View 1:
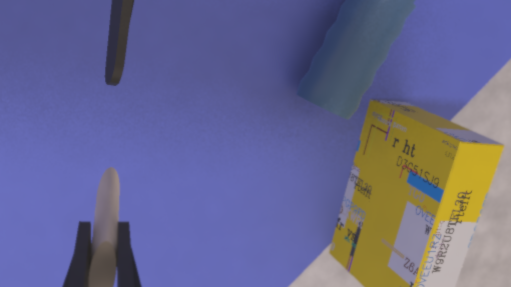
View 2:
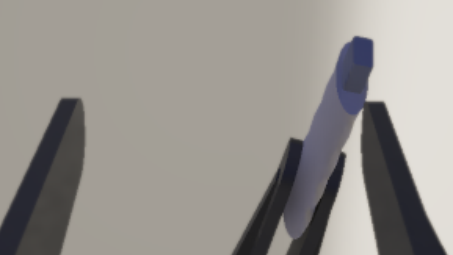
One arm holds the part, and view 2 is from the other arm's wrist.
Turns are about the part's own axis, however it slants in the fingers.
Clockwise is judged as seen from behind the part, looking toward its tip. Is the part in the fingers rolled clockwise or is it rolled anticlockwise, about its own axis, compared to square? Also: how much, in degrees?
7° clockwise
